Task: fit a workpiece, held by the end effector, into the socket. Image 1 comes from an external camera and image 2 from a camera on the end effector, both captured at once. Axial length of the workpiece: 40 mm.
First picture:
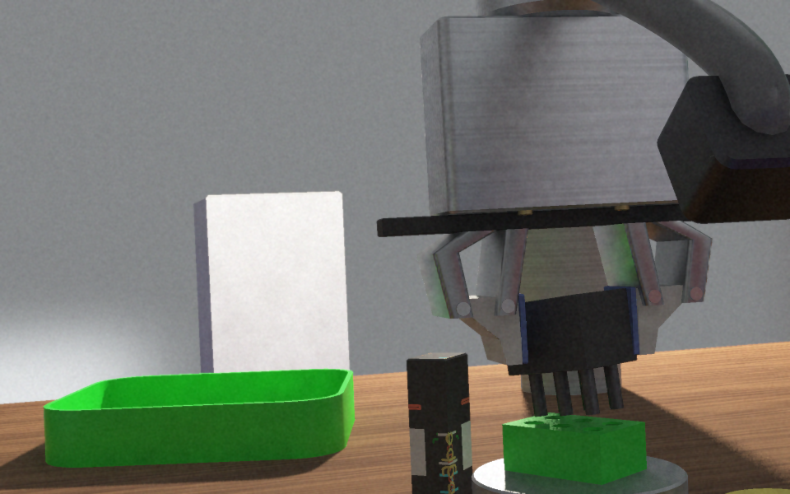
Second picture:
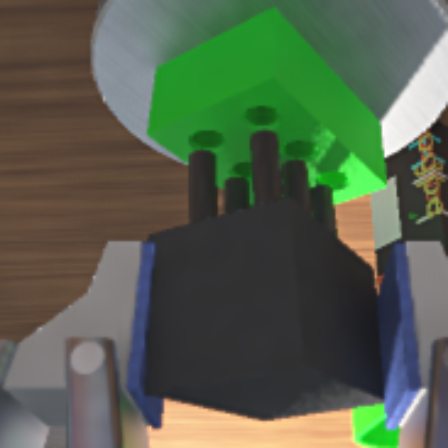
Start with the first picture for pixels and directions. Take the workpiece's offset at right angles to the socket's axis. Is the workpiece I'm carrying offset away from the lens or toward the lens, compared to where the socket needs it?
It's offset toward the lens.
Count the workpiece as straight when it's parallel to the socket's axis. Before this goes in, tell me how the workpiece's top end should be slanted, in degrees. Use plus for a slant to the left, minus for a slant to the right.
-6°
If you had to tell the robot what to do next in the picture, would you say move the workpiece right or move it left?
I'd say move it left.
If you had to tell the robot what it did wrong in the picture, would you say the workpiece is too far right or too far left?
I'd say it's too far right.
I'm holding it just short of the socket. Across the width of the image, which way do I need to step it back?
To the left.
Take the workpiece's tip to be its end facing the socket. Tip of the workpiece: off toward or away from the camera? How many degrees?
Toward, 4°
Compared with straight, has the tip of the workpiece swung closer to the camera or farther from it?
closer
